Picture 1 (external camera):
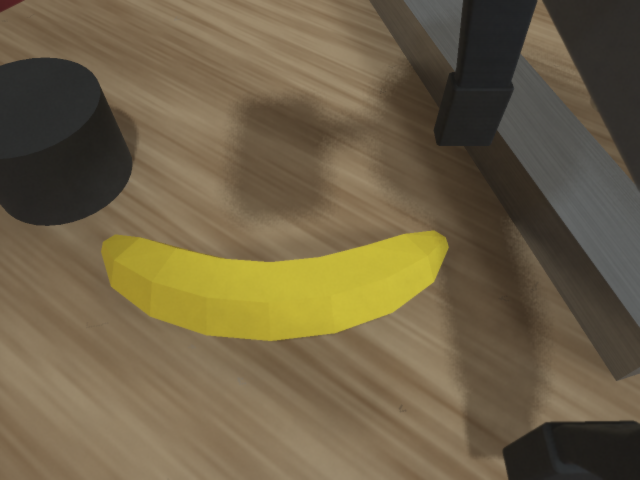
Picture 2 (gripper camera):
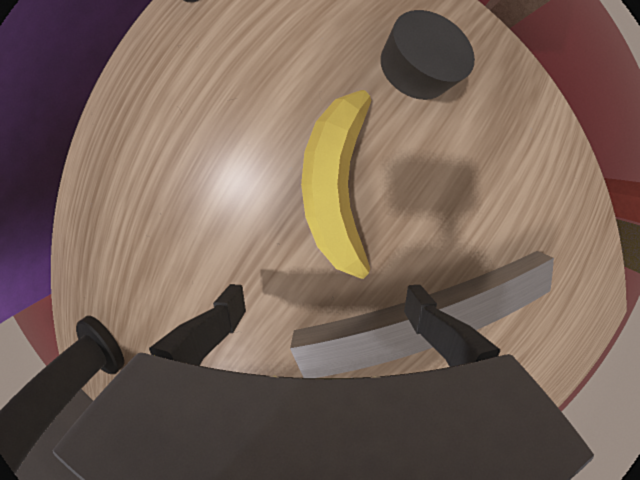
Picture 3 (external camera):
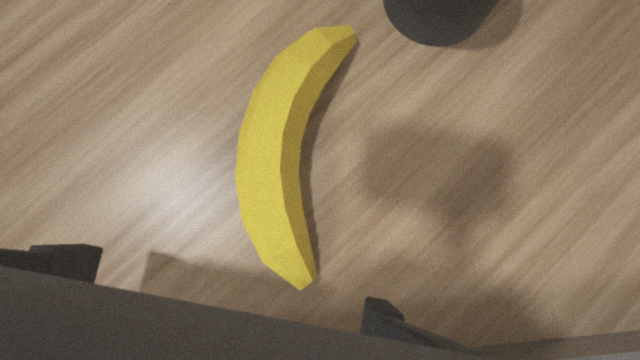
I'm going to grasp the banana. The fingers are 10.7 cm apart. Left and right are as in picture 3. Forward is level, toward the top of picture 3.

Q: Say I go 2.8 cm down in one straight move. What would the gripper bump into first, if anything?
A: Nothing
